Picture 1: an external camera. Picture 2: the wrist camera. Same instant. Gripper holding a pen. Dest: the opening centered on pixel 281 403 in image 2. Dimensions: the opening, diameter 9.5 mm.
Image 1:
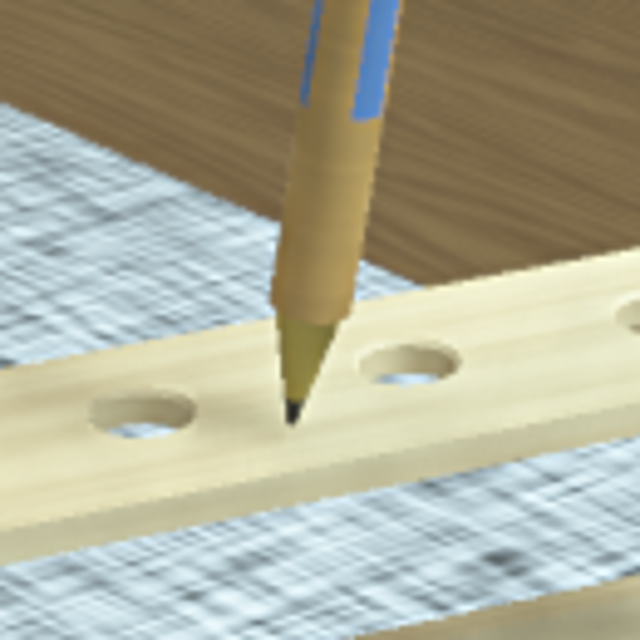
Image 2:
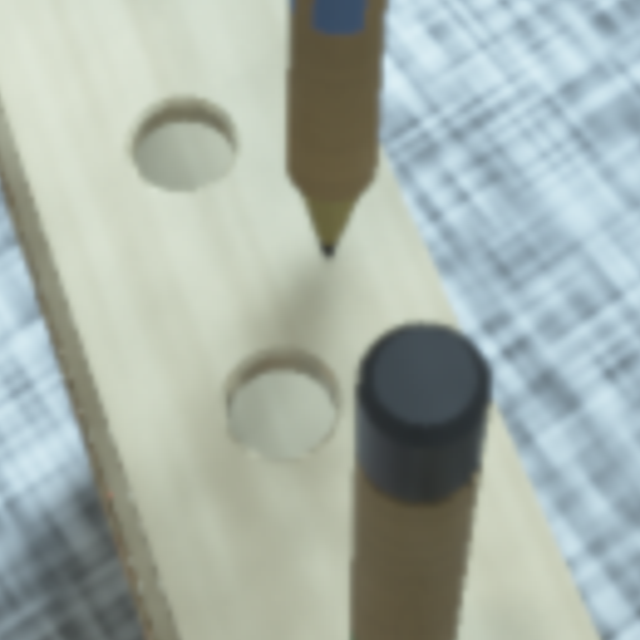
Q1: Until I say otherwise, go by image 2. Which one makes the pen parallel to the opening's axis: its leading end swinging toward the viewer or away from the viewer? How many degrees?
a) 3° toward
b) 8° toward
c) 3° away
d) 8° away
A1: d
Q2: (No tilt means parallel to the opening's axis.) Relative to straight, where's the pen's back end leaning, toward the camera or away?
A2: It's leaning away from the camera.
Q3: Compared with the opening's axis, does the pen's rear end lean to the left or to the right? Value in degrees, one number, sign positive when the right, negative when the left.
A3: 1
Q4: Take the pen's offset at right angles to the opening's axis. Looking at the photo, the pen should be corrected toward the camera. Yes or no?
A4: Yes
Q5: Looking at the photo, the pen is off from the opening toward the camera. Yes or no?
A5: No
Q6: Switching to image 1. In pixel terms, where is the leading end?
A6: [291, 425]
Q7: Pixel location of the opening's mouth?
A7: [141, 412]
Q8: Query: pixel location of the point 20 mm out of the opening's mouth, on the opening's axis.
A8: [137, 222]
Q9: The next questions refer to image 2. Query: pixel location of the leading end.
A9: [328, 256]
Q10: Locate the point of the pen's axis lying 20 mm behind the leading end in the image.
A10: [333, 112]
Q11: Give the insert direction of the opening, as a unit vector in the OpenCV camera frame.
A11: [-0.03, 0.59, 0.81]
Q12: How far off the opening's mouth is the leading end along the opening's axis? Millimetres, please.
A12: 0.2 mm
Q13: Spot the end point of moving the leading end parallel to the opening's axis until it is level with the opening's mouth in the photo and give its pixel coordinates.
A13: [328, 257]
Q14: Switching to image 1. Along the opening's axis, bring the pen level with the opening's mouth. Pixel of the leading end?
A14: [291, 427]
